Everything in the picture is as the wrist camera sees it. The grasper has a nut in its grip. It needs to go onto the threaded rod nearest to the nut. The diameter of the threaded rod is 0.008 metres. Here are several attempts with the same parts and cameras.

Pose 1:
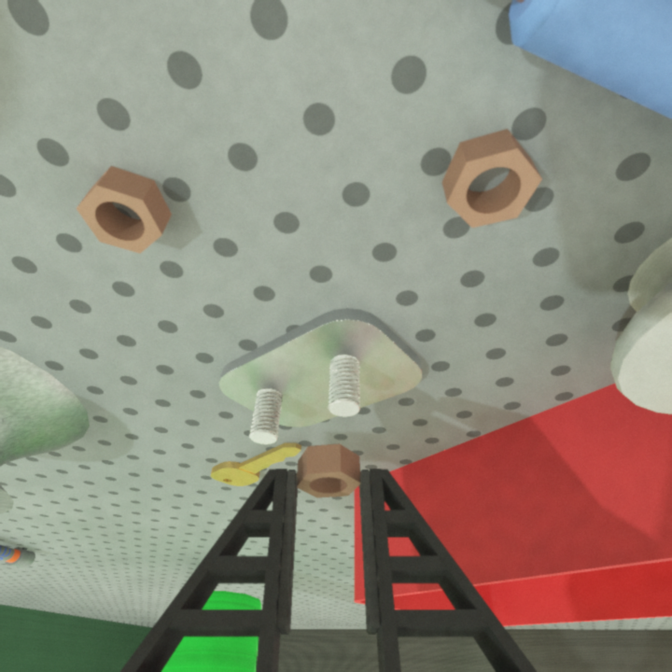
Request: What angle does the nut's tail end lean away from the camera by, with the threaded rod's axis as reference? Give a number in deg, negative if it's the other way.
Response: -4
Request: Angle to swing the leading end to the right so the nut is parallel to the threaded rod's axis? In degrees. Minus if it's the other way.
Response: 2
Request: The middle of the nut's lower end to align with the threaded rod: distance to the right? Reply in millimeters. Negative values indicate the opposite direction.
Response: 3
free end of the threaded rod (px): (344, 409)
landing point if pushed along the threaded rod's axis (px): (330, 416)
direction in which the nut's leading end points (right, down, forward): [0.00, -0.72, 0.69]

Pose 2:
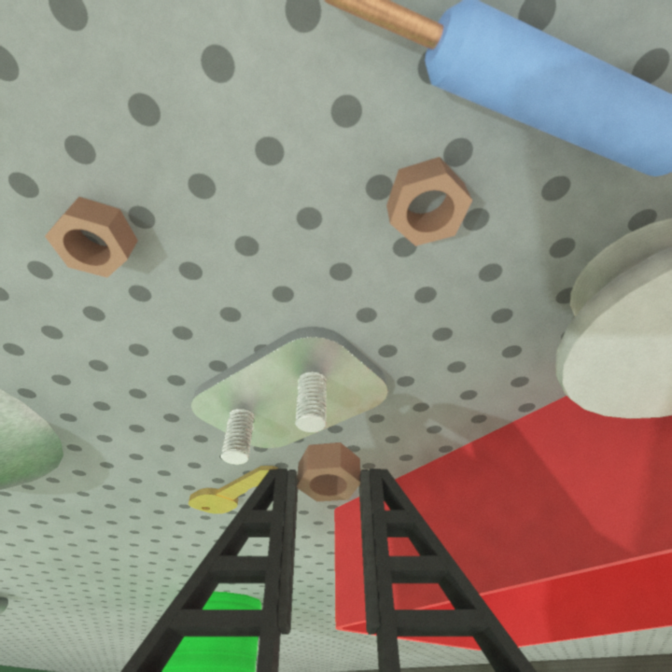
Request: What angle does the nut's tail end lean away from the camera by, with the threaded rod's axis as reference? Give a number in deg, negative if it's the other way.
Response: -9
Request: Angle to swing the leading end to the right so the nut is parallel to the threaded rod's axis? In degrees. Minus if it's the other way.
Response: -1
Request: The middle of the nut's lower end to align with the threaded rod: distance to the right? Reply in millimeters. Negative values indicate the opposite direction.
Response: -5
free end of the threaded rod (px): (310, 424)
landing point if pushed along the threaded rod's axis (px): (328, 424)
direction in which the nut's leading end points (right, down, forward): [0.02, -0.61, 0.79]

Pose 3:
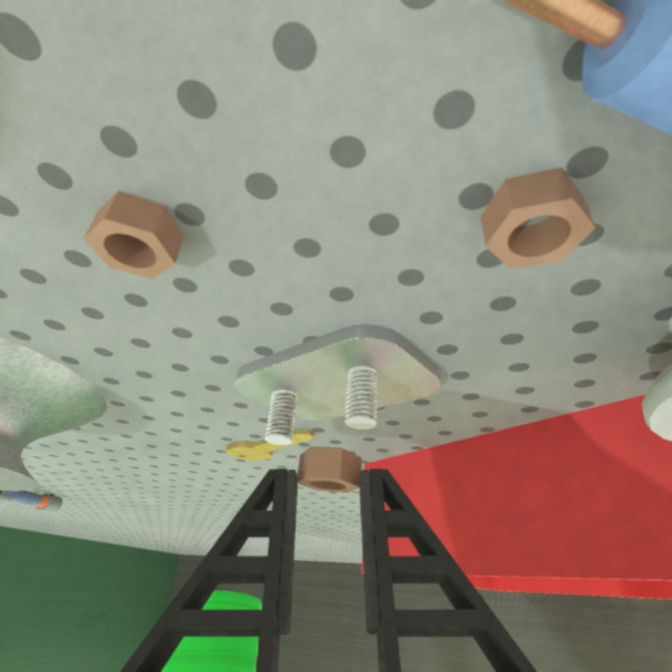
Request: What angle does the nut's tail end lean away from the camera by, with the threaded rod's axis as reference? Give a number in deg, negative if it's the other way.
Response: 0
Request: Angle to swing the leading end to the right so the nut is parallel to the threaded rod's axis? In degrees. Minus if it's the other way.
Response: -2
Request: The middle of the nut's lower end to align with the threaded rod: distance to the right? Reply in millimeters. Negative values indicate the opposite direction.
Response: 7
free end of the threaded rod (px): (360, 424)
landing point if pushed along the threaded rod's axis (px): (332, 422)
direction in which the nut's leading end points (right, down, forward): [0.10, -0.84, 0.54]

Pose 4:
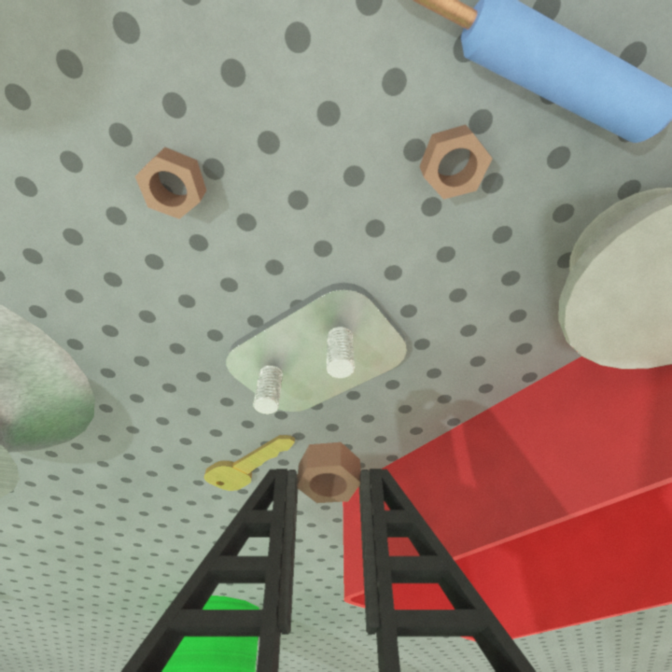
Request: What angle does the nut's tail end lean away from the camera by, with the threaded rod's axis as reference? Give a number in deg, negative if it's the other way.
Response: -7
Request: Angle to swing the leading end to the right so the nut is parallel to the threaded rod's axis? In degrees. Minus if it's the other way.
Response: -1
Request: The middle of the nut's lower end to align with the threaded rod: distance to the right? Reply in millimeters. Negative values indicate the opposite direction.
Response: 3
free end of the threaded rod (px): (340, 369)
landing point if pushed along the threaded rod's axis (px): (330, 375)
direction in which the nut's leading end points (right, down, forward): [0.03, -0.56, 0.83]

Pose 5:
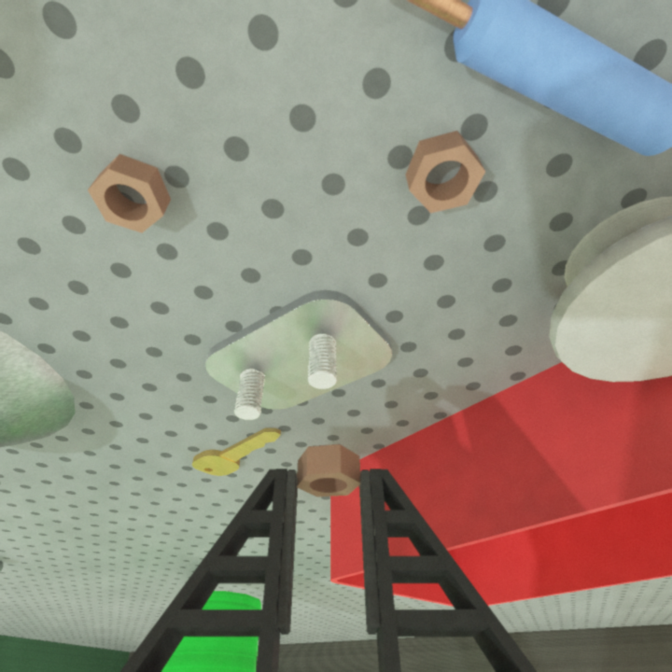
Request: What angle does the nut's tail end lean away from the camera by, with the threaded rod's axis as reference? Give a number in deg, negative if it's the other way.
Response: 0
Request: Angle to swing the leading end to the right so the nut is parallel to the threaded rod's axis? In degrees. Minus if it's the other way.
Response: 0
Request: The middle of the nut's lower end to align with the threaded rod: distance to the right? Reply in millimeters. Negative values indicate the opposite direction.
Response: -2
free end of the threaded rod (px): (322, 381)
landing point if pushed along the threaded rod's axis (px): (328, 379)
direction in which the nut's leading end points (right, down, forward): [0.00, -0.74, 0.67]

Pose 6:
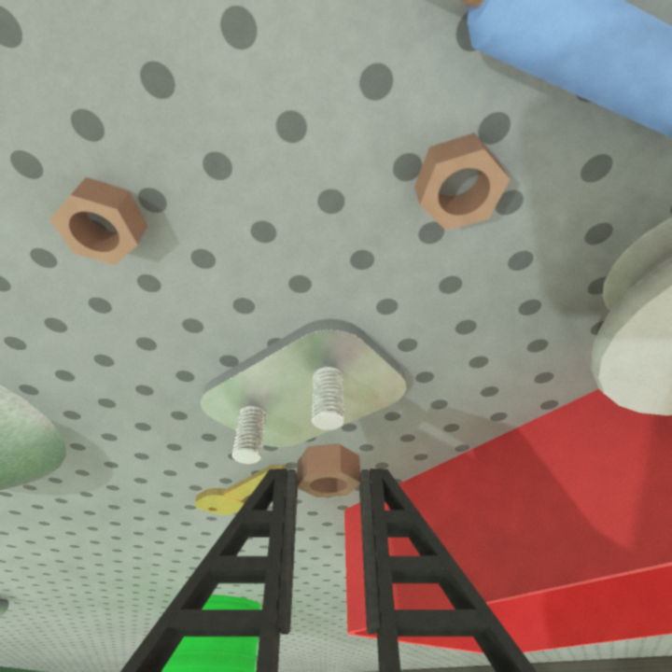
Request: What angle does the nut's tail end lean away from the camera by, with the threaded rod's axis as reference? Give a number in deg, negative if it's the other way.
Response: 1
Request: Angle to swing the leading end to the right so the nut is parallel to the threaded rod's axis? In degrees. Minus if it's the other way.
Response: 1
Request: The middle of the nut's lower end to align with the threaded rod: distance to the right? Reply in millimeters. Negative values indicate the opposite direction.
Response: 0
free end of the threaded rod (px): (328, 422)
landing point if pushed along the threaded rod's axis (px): (328, 430)
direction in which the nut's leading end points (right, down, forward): [-0.01, -0.73, 0.68]

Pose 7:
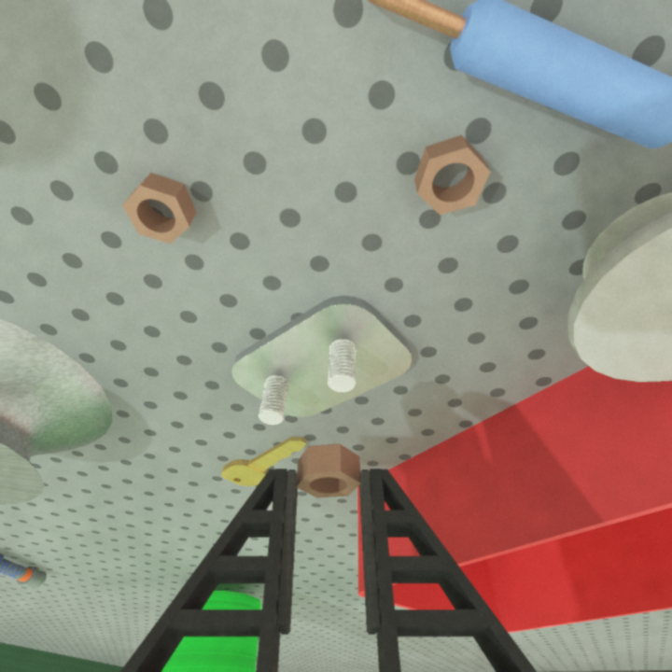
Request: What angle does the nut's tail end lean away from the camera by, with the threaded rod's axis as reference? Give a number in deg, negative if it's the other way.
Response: 1
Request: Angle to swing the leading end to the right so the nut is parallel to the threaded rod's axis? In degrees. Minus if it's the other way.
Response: 3
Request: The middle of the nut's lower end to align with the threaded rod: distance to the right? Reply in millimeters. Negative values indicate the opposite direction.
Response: 3
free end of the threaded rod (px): (341, 384)
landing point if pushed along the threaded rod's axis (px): (332, 378)
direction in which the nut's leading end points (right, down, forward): [0.00, -0.72, 0.69]

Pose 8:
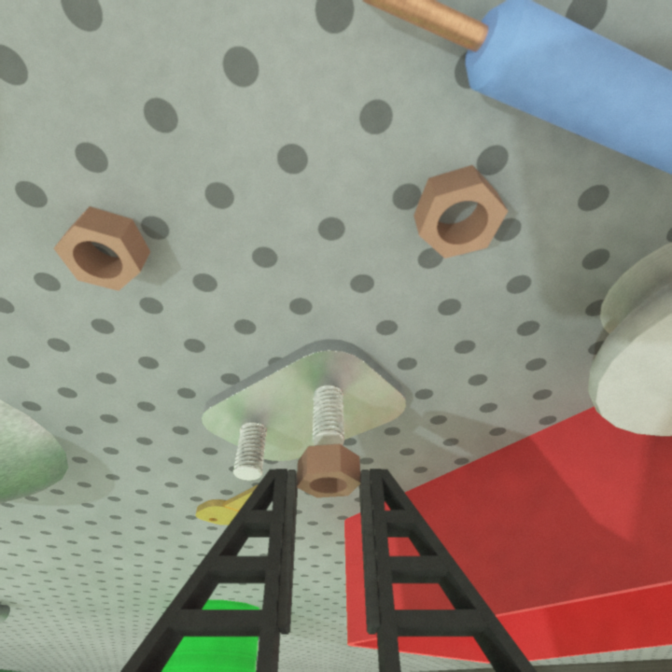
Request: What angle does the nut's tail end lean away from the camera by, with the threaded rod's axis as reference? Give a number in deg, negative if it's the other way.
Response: 0
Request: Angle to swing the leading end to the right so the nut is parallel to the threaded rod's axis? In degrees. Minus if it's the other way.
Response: 0
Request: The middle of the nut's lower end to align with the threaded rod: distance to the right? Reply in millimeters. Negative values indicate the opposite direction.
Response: 0
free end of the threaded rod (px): (328, 441)
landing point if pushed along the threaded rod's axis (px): (328, 441)
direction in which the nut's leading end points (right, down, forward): [0.00, -0.72, 0.69]
